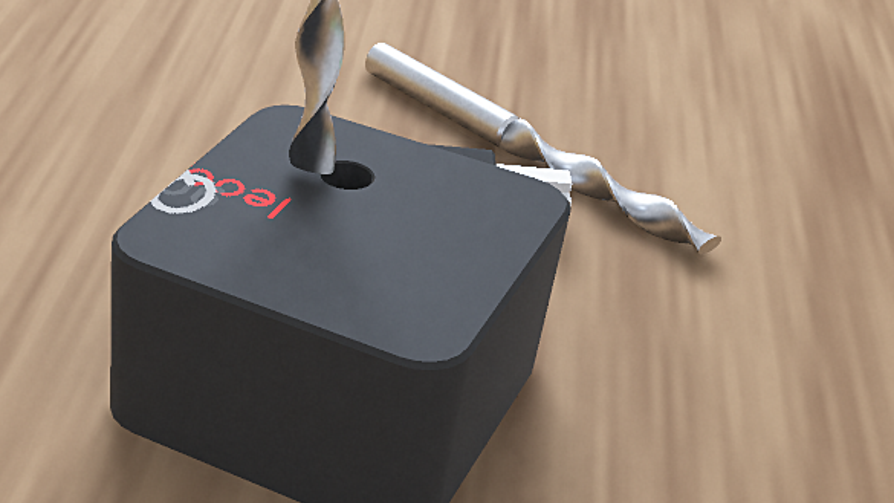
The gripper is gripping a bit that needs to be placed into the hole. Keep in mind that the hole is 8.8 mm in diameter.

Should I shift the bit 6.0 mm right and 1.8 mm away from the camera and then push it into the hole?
Yes. It's already straight, so go ahead.
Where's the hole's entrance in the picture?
[346, 174]
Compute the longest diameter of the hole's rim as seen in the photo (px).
52
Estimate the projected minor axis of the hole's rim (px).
27
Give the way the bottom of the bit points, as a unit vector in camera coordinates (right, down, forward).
[-0.02, 0.79, 0.62]
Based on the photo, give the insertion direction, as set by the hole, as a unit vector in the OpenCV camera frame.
[-0.06, 0.78, 0.62]
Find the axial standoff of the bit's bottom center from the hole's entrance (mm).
1.9
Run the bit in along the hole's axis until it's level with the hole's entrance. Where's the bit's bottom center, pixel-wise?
[310, 176]
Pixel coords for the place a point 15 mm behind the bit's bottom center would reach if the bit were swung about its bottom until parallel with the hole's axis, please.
[320, 85]
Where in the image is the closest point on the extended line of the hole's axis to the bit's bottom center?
[348, 165]
